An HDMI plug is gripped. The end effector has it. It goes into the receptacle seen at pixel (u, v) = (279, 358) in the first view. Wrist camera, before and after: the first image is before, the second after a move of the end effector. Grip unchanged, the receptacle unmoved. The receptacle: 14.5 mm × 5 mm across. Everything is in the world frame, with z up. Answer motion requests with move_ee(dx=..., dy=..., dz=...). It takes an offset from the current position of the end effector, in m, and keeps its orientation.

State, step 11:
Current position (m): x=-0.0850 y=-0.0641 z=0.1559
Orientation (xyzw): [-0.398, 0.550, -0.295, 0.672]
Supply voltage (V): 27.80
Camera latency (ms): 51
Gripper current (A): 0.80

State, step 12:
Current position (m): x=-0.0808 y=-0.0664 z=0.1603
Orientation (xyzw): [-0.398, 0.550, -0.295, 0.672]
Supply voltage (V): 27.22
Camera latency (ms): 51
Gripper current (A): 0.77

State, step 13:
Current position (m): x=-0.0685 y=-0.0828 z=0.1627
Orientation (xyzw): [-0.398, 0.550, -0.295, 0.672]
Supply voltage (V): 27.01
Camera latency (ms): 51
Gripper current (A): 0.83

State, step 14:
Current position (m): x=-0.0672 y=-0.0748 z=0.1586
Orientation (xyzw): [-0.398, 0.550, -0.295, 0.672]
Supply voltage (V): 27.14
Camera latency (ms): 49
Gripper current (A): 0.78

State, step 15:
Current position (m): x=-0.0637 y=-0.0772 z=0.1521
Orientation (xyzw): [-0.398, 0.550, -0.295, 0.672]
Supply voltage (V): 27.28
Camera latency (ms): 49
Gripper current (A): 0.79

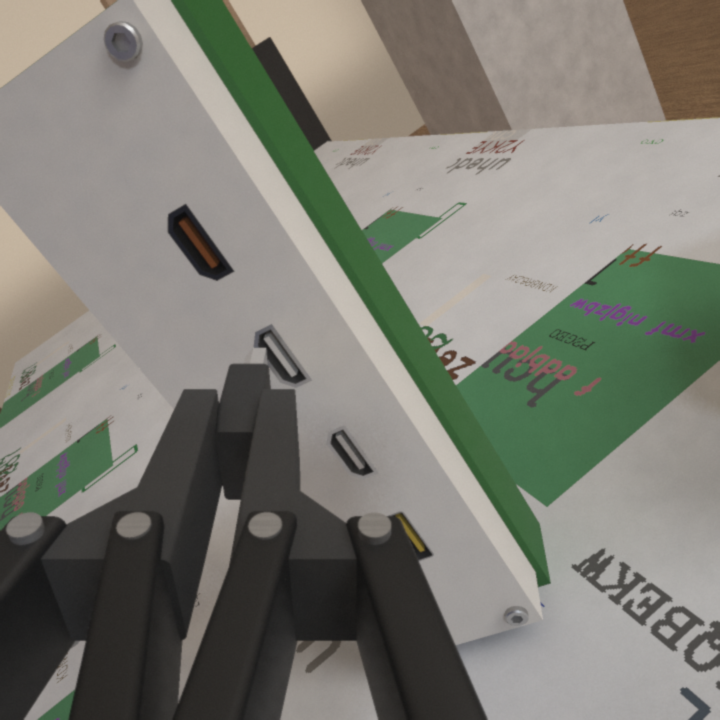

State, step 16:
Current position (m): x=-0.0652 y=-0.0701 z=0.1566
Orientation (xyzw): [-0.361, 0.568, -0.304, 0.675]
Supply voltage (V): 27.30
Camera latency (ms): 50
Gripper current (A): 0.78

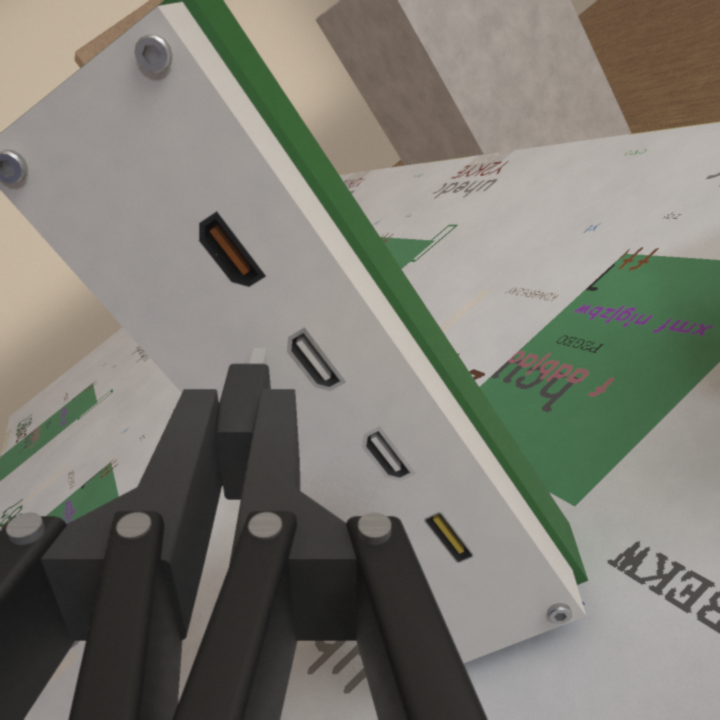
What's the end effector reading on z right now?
0.1566
